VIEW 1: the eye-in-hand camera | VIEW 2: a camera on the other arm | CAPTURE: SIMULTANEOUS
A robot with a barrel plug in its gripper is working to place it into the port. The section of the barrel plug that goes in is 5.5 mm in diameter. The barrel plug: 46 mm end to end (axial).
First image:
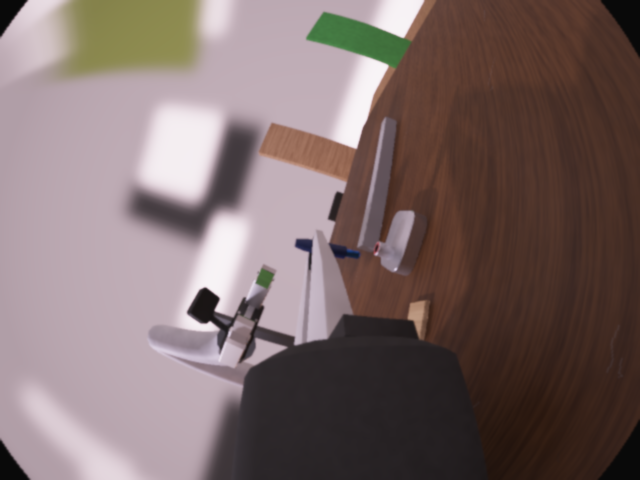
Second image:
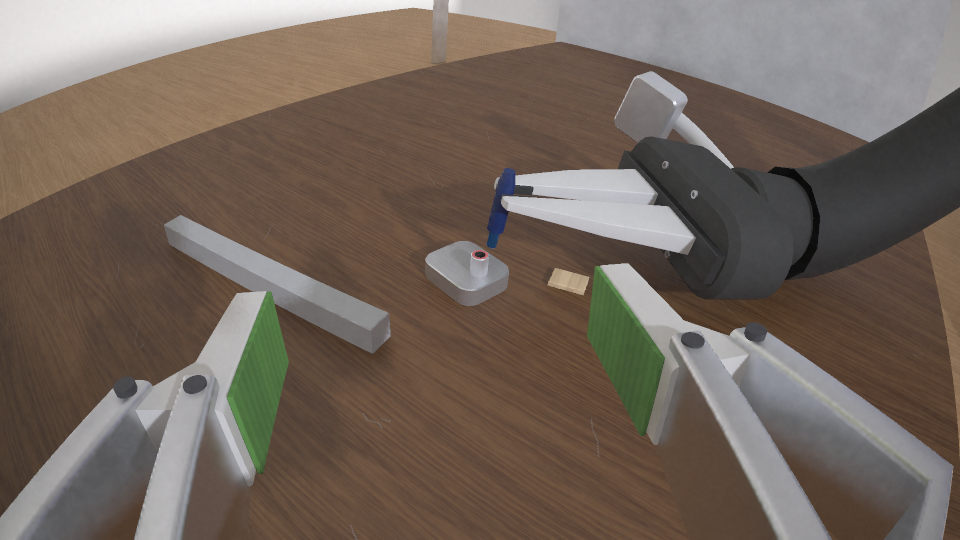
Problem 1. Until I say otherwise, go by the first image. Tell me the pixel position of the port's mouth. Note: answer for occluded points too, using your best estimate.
[376, 248]
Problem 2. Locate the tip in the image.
[359, 255]
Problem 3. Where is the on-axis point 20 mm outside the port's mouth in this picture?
[350, 239]
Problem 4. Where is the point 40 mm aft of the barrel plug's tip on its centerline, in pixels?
[303, 244]
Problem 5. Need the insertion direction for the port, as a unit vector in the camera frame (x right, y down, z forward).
[0.95, 0.30, 0.07]
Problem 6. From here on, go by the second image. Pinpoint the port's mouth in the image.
[480, 254]
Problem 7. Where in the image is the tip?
[491, 246]
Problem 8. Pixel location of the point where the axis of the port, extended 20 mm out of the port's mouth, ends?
[482, 223]
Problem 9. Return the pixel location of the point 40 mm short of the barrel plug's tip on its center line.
[507, 180]
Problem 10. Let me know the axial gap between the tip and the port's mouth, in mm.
10.4 mm
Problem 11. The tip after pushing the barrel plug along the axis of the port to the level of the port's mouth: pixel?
[489, 262]
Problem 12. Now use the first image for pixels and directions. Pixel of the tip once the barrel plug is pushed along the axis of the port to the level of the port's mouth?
[372, 259]
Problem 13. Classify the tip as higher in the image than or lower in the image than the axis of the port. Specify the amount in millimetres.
lower, 8.6 mm
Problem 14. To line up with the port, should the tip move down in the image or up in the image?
up
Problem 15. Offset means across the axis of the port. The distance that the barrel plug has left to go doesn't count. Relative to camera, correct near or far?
Near
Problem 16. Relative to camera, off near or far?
Far
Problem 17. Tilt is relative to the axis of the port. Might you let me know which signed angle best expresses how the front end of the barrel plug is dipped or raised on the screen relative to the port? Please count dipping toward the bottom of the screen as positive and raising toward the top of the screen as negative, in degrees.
-6°
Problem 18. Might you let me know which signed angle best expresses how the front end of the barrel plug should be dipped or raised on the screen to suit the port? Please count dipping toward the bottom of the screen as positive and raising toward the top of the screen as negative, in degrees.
+6°
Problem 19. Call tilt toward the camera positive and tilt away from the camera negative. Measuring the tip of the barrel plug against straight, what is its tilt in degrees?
-4°
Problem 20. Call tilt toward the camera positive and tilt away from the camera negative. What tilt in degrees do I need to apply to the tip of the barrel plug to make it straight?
+4°
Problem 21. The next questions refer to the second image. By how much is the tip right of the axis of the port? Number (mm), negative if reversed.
5.6
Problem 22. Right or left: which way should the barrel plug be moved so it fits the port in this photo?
left
